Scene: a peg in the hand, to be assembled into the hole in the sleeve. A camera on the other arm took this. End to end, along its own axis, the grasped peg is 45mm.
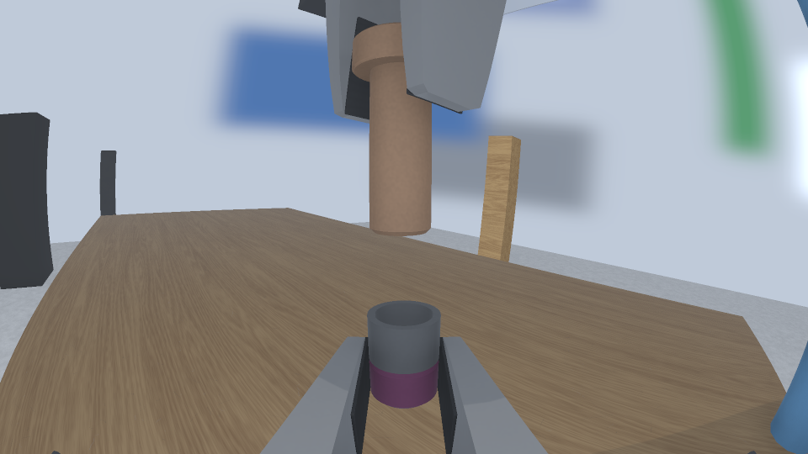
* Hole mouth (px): (403, 313)
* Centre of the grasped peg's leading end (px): (400, 231)
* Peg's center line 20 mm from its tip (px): (400, 143)
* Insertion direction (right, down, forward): [0.00, 0.99, 0.14]
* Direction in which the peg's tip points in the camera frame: [0.00, 0.99, 0.15]
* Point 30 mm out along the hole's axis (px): (403, 189)
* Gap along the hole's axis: 20.4 mm
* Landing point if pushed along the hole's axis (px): (400, 314)
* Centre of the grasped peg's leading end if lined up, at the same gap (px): (403, 231)
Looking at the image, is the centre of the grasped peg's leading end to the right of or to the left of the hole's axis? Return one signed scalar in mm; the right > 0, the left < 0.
-0.8
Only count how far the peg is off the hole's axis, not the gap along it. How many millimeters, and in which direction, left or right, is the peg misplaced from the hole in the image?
0.8 mm, left
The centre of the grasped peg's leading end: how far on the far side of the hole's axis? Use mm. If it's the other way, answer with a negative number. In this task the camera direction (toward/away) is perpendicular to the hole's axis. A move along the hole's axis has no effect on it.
-0.6
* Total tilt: 0°
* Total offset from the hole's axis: 1.0 mm
